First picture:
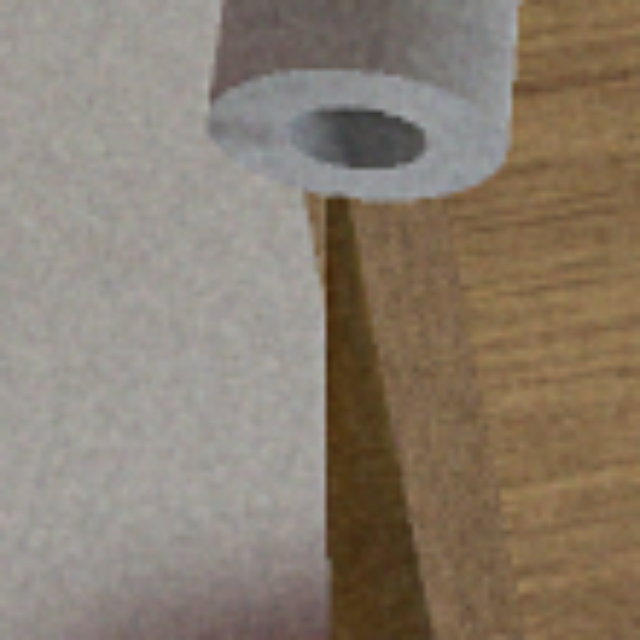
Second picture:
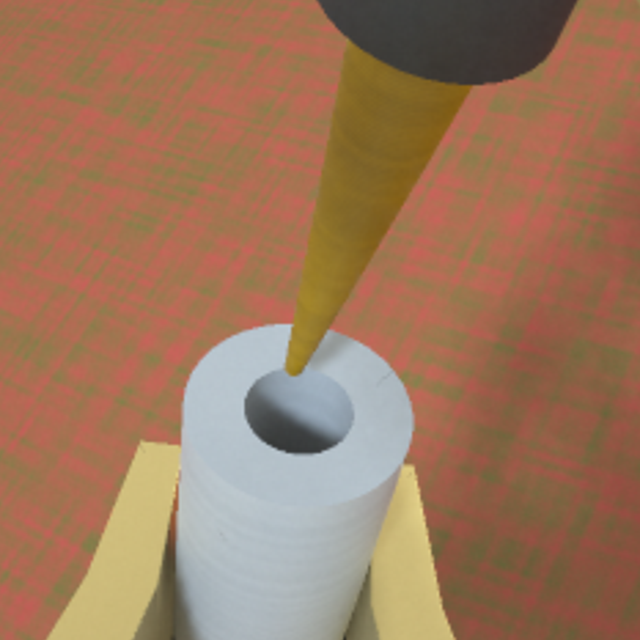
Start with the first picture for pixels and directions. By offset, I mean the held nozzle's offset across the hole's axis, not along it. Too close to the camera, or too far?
Too far.

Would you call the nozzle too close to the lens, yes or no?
No

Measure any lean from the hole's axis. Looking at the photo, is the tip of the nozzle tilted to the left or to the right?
To the left.

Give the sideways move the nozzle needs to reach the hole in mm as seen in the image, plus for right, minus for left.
+0.8 mm

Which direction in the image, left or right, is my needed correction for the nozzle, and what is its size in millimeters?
Right, 0.8 mm

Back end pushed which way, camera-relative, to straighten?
Away from the camera.

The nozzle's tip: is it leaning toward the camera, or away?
away
